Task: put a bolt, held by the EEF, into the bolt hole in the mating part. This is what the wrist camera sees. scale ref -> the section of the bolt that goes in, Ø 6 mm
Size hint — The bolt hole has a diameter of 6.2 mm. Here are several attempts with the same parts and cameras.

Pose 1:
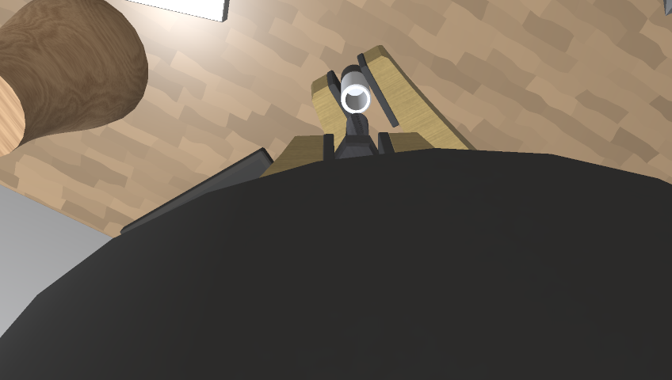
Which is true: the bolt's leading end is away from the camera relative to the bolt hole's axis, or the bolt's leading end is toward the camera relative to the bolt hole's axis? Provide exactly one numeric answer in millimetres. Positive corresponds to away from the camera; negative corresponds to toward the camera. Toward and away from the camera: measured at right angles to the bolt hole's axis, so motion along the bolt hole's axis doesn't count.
3.2

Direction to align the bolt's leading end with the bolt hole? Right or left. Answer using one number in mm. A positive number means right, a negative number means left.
0.3

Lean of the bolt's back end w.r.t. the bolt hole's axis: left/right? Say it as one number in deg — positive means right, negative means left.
-2

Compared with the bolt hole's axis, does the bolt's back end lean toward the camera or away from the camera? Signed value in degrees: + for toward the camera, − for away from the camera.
-1
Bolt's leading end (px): (357,122)
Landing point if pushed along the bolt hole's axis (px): (356,110)
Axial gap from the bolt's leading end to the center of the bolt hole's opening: 11.8 mm

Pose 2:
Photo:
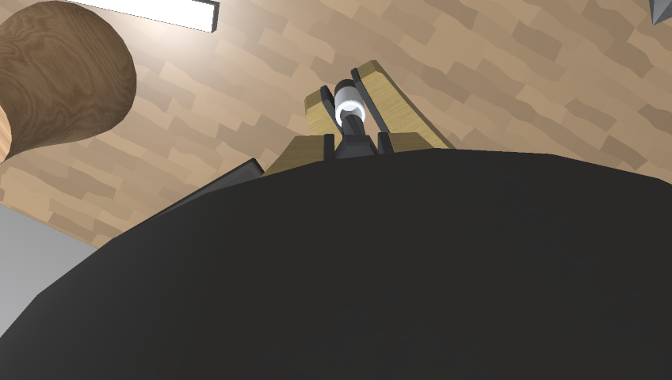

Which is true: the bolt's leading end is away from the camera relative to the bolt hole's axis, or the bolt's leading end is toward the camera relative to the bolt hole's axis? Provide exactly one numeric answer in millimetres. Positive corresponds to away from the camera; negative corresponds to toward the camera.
0.0

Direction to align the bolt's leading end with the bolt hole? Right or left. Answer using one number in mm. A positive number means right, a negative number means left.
0.0

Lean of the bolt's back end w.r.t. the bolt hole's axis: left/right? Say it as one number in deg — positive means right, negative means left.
0

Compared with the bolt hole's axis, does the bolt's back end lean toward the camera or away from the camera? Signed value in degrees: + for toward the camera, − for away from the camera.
0
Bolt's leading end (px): (352,124)
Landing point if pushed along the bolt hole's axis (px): (350,115)
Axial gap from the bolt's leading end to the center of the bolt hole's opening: 8.5 mm

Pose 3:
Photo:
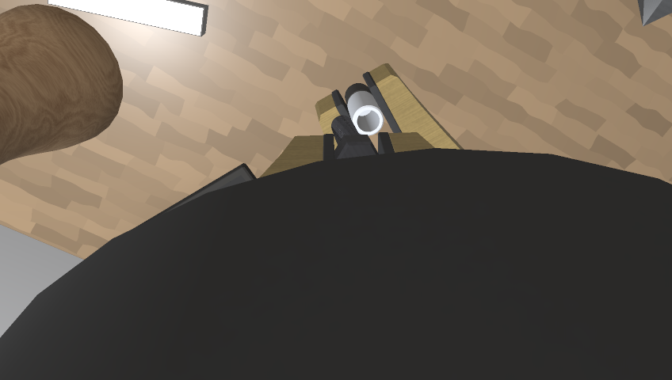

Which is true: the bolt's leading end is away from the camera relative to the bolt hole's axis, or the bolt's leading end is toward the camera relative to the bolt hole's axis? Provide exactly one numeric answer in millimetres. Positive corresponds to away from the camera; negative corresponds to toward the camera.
-2.4

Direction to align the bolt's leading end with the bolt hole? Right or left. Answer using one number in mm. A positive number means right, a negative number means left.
7.2

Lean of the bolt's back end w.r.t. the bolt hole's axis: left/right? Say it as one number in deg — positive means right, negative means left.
3
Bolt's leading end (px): (341,125)
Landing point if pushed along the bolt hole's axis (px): (340,121)
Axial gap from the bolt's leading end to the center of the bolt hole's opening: 3.8 mm

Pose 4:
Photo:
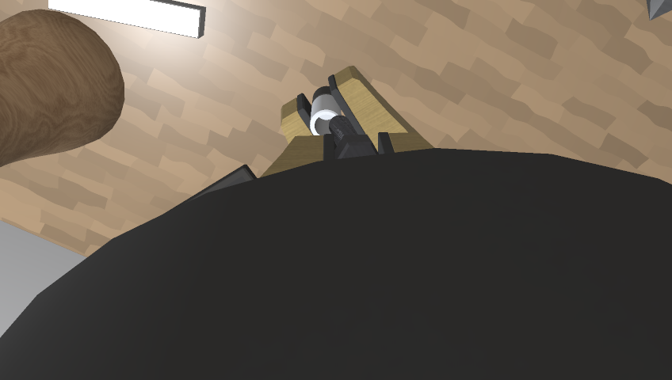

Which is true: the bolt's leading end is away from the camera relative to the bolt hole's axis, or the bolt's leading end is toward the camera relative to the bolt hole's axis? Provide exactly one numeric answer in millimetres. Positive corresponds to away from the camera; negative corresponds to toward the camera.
-0.2

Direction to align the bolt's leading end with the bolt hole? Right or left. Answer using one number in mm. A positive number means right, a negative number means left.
-3.5

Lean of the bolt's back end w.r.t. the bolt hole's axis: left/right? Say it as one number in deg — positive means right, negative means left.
8

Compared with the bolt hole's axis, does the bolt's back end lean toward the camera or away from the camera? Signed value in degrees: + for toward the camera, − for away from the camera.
0
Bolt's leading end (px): (339,125)
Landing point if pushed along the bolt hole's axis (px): (339,124)
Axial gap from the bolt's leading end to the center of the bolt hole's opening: 0.5 mm

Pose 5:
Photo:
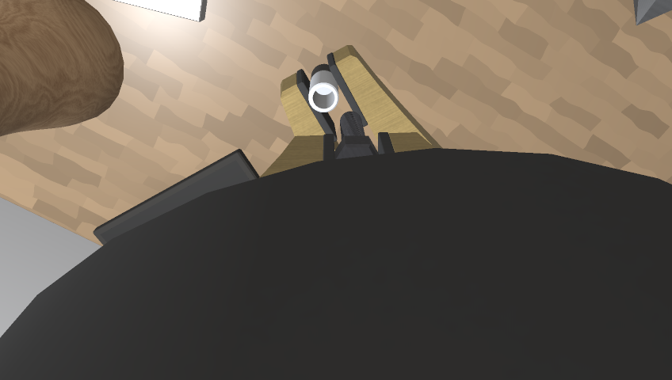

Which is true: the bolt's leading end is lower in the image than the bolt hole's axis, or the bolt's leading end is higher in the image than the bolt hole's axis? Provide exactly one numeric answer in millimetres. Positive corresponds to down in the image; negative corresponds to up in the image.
3.3

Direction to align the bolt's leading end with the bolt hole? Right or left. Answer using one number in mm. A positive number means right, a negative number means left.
-7.2

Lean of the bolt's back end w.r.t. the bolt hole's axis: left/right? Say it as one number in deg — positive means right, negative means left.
1

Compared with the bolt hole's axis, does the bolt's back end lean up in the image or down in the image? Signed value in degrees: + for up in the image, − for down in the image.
-3
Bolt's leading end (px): (350,121)
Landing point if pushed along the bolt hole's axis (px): (349,109)

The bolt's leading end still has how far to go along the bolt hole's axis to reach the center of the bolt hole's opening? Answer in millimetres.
Can't tell exactly from nearly end-on: roughly 0 to 14 mm. A look from the side would help.

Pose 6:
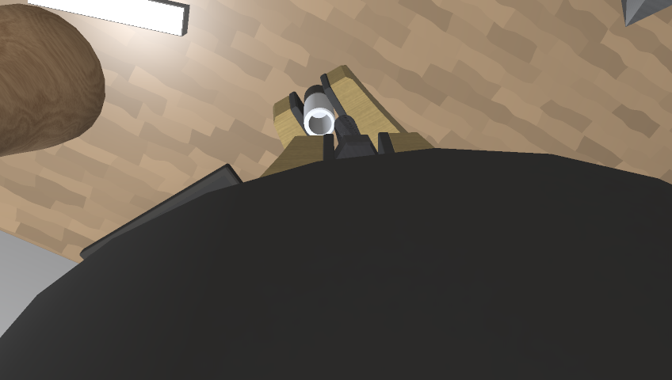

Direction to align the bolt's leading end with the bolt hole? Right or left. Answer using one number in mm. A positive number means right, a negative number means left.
-6.4

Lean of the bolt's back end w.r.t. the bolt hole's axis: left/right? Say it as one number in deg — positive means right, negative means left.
2
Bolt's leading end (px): (344,125)
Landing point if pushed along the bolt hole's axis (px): (343,122)
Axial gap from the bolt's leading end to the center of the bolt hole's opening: 2.4 mm

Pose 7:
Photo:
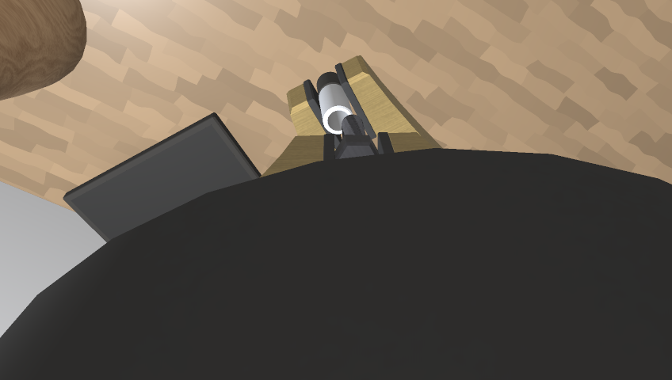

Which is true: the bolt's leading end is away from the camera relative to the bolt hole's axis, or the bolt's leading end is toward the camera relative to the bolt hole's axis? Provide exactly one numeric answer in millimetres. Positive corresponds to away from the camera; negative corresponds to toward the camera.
-1.1

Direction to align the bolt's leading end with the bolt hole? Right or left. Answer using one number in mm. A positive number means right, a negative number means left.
-3.3

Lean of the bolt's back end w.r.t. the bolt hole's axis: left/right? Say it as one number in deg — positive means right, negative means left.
-3

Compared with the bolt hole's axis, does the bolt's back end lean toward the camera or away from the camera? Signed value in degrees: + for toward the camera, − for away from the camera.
9
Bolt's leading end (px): (352,124)
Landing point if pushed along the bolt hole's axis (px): (349,114)
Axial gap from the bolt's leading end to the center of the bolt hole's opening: 7.0 mm

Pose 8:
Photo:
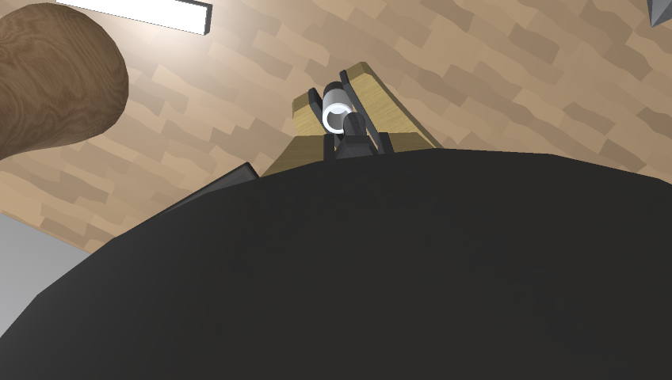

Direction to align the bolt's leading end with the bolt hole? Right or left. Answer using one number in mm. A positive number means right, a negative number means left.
-4.1

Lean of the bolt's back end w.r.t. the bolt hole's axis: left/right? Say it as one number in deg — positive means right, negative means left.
-2

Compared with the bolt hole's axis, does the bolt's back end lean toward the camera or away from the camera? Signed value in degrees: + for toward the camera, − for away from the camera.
-2
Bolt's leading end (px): (354,122)
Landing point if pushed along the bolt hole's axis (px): (353,118)
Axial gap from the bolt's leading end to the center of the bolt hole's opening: 3.5 mm
